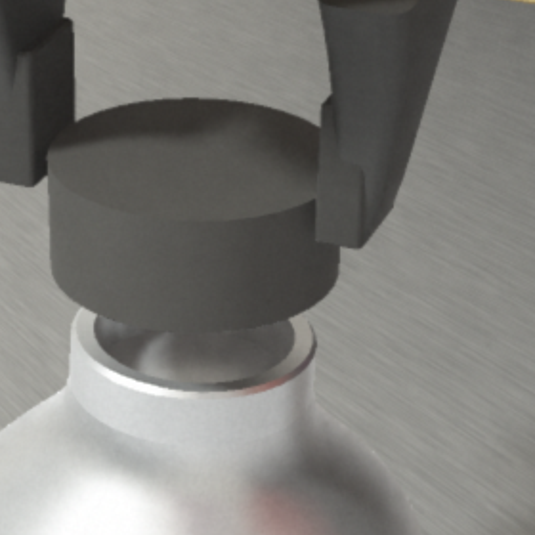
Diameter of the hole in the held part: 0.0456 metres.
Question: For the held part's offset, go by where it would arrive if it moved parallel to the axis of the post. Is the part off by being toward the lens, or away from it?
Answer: Toward the lens, 1.2 mm.
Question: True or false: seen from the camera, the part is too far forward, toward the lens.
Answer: True
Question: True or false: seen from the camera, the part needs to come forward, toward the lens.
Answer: False
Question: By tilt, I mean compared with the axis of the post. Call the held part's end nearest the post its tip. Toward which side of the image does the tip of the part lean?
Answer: Right
